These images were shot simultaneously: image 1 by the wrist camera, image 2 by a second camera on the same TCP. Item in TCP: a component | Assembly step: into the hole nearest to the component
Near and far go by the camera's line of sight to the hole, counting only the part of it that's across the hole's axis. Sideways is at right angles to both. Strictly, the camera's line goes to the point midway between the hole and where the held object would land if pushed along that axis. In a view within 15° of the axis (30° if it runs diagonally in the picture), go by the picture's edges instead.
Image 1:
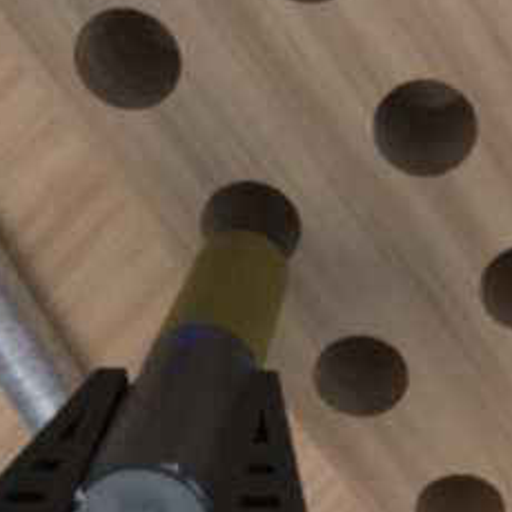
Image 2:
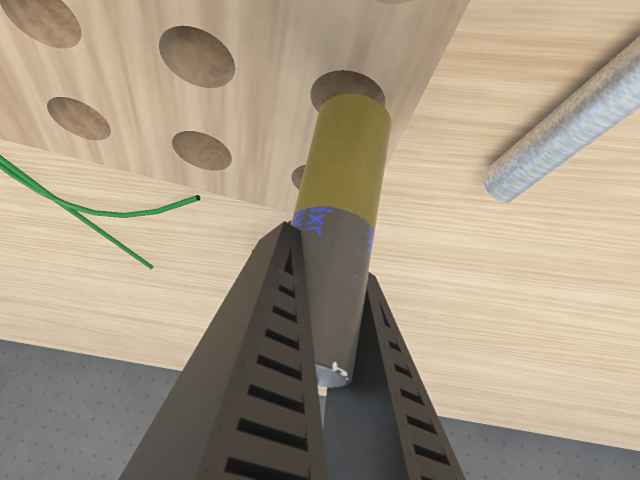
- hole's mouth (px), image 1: [250, 227]
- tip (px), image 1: [242, 272]
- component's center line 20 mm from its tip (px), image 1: [211, 350]
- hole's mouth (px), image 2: [347, 99]
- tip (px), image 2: [355, 119]
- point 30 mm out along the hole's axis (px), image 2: [320, 223]
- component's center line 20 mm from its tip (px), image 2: [337, 205]
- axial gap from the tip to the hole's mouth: 7.4 mm
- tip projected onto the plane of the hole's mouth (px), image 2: [360, 92]
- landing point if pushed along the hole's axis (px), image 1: [251, 248]
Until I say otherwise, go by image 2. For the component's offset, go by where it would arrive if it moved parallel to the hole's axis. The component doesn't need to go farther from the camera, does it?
Yes, it does.
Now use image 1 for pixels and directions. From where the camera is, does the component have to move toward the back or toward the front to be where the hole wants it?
front
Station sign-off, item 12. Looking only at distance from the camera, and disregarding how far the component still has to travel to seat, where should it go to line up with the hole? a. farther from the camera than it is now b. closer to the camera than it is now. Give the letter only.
b
